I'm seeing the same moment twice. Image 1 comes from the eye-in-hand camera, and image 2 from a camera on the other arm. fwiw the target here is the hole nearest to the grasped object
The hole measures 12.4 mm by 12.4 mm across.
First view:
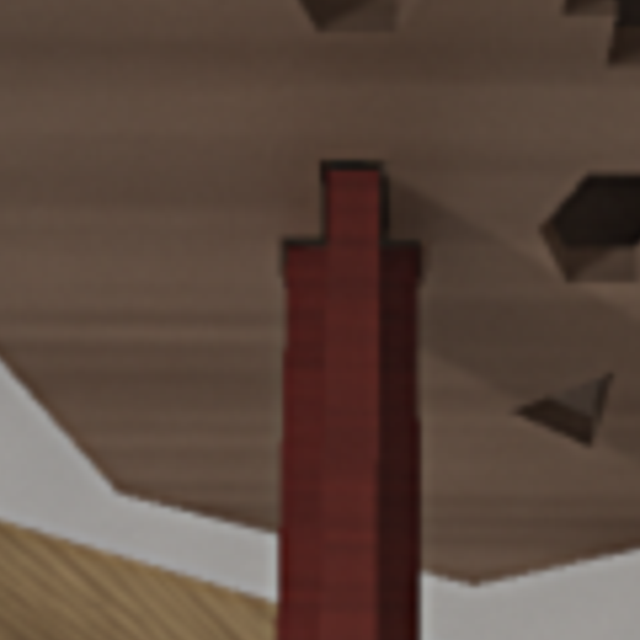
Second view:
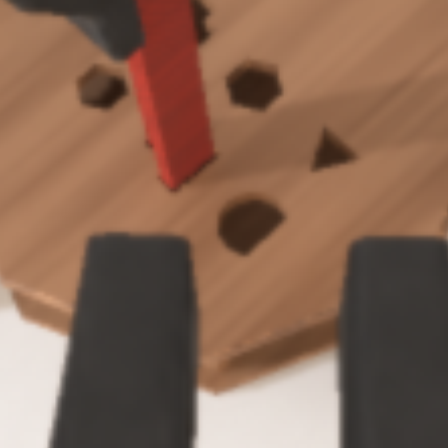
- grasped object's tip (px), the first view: (353, 228)
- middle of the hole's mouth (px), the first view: (355, 227)
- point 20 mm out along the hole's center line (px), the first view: (353, 410)
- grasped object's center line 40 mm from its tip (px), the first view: (348, 618)
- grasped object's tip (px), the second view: (175, 153)
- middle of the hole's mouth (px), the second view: (175, 154)
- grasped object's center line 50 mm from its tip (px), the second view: (146, 27)
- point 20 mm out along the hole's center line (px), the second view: (165, 108)
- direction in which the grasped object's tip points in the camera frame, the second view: [0.04, 0.33, 0.95]
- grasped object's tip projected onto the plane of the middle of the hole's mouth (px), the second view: (175, 154)
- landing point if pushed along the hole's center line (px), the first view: (353, 226)
